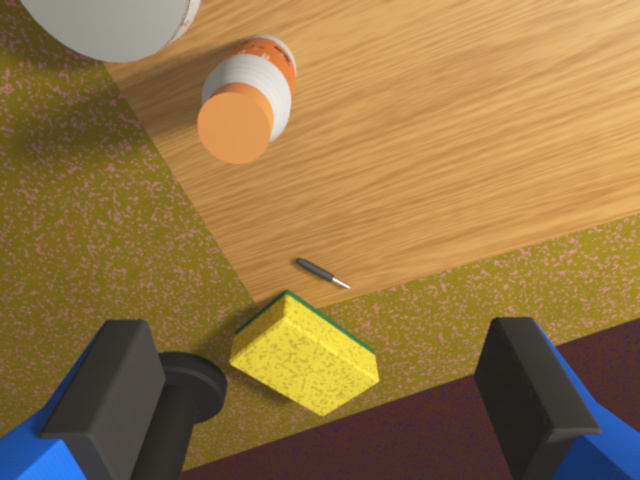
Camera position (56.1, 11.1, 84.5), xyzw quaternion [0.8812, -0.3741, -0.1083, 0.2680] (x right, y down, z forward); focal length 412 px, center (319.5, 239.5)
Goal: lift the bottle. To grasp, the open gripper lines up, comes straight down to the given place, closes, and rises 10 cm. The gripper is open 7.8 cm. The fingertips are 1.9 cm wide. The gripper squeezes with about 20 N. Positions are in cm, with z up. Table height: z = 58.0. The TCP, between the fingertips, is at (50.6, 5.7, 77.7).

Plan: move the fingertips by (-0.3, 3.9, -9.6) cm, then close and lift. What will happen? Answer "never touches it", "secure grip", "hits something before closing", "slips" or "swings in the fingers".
secure grip

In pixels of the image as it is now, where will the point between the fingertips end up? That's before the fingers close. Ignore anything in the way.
(244, 122)

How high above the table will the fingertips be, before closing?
10.1 cm

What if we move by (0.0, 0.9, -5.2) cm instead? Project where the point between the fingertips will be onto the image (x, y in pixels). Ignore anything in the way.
(300, 219)

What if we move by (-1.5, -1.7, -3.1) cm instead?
(324, 323)

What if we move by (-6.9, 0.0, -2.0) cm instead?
(181, 402)

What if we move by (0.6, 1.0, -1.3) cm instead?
(309, 279)
